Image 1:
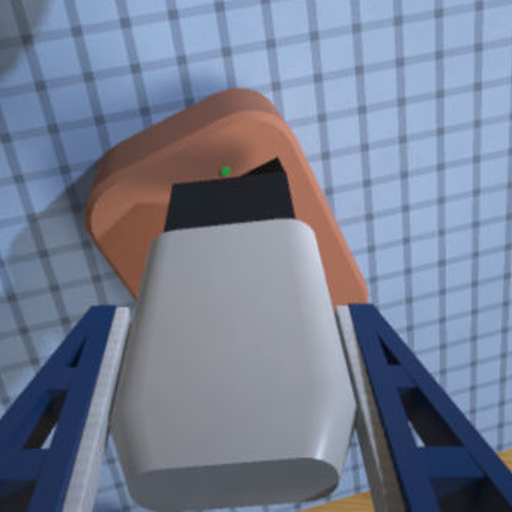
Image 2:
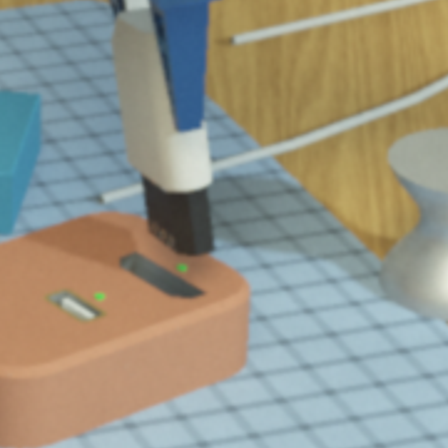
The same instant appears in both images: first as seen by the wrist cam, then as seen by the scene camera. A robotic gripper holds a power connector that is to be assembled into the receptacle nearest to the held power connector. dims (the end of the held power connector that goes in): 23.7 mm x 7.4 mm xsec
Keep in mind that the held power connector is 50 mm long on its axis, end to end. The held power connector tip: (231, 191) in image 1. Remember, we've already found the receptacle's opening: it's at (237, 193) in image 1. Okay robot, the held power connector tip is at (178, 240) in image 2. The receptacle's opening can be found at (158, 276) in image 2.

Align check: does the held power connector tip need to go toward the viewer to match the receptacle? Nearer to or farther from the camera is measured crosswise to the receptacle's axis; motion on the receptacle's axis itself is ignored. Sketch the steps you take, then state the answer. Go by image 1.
Image 1: tip at (231, 191), receptacle at (237, 193)
Image 2: tip at (178, 240), receptacle at (158, 276)
Let g be the gap along the axis, d the offset away from image 1's camera, and s the offset to the right in image 1
s ≈ -1.2 mm
In image 1 it looks -0.8 mm out along the axis: 0.53 g + 0.85 d + 0.01 s = -0.8
In image 2 it looks 8.1 mm out along the axis: 0.89 g - 0.23 d - 0.4 s = 8.1
Solving: g = 7.2 mm, d = -5.4 mm
Answer: no

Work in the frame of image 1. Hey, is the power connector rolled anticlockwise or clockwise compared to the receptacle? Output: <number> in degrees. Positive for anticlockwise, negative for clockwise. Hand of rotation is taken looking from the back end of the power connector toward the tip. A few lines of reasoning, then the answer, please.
Across its tip, its midline runs from (175, 197) to (287, 185)
Matched to the receptacle, that would run from (181, 210) to (283, 171)
So it's rolled about 18° clockwise
Answer: -18

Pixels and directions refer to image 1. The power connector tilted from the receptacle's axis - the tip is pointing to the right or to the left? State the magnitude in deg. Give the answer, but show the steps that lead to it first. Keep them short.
Tip at (231, 191)
50 mm back along its center line: (233, 483)
If it were straight, that would be at (303, 440)
The difference has a component of 81.9 px to the left
At about 9.58 px/mm, that's 81.9 / 9.58 = 8.5 mm
Its back end leans asin(8.5 / 50) = 10° that way, so its tip points to the right
Answer: 10° right

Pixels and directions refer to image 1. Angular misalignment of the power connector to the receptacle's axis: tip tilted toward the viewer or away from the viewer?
toward
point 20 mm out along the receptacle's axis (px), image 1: (255, 249)
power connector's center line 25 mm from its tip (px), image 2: (164, 132)
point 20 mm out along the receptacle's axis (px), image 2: (160, 194)
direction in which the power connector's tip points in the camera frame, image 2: [0.16, 0.95, 0.25]
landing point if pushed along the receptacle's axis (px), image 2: (177, 269)
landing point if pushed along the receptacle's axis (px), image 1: (226, 174)
